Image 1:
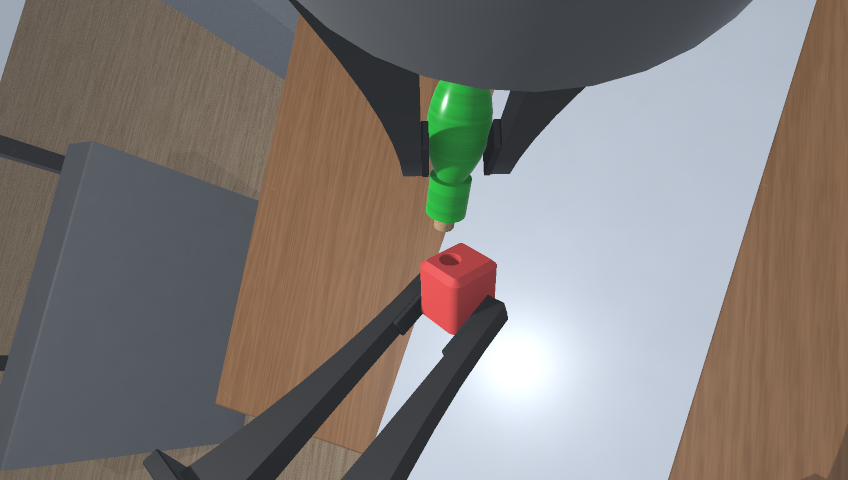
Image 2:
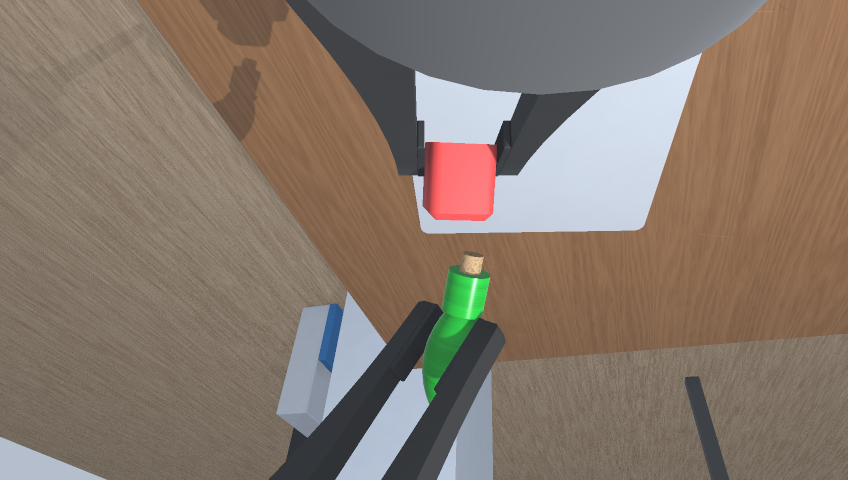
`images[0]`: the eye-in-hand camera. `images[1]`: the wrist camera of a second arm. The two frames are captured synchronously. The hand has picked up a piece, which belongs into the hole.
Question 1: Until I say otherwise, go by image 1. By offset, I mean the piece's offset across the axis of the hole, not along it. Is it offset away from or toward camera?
Away

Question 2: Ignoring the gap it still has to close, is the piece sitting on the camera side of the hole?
No

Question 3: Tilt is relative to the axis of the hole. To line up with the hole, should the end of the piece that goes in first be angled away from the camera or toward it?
toward

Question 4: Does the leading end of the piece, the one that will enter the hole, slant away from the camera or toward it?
away

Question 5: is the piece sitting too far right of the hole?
no

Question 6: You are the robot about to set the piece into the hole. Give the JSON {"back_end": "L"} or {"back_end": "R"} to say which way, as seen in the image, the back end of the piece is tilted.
{"back_end": "R"}

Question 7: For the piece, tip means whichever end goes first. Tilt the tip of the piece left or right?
Right

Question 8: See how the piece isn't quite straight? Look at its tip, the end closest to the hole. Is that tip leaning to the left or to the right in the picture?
Left
